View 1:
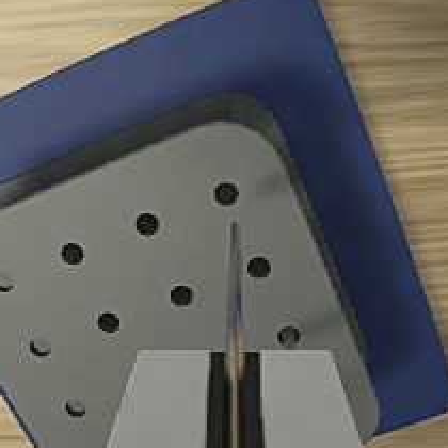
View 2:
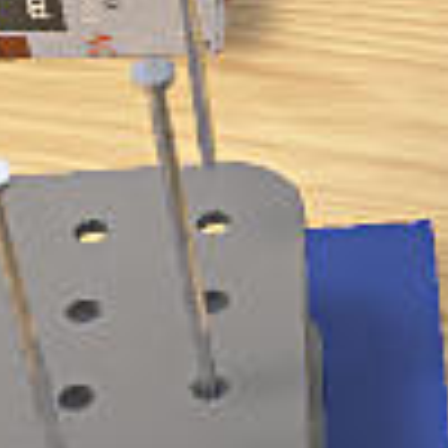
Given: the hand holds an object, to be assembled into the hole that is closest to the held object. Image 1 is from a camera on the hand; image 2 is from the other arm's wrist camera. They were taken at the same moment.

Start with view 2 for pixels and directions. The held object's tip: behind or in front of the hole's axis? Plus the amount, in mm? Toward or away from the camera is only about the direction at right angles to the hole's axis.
in front, 2.5 mm
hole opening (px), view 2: (213, 222)
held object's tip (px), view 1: (234, 222)
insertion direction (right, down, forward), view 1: [0.03, -0.42, 0.91]
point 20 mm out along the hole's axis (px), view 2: (192, 95)
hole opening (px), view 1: (226, 194)
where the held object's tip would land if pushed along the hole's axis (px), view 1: (235, 204)

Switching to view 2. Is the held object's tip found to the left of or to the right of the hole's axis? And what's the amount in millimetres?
right, 0.6 mm

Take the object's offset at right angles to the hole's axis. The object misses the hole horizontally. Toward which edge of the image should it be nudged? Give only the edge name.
left
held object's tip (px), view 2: (210, 175)
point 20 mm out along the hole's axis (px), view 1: (221, 235)
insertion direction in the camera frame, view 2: [0.01, 0.70, 0.72]
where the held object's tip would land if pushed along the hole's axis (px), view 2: (220, 233)
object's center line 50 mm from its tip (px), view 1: (234, 376)
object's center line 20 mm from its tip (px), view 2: (193, 43)
